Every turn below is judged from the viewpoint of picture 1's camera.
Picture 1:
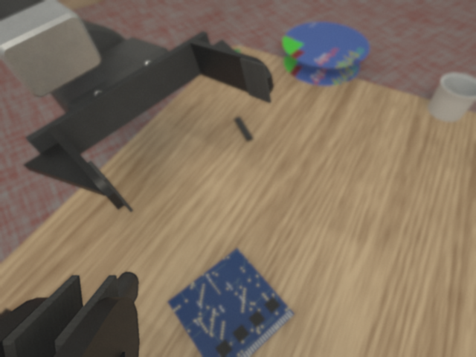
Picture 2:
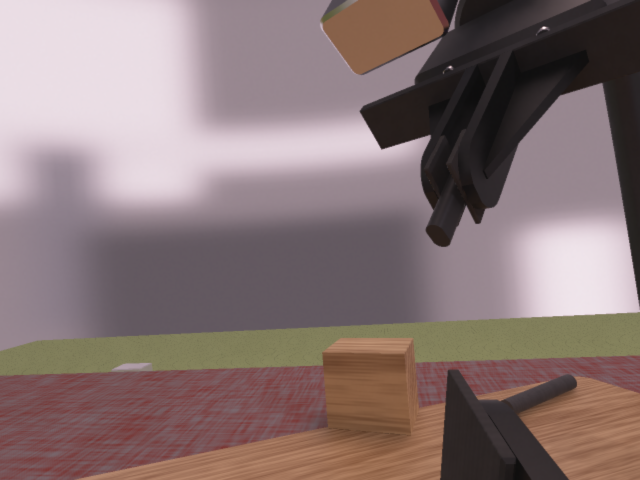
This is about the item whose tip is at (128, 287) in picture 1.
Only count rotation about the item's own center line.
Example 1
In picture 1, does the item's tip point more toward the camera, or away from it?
Away
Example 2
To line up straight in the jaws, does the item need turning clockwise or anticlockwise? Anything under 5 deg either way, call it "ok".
Anticlockwise
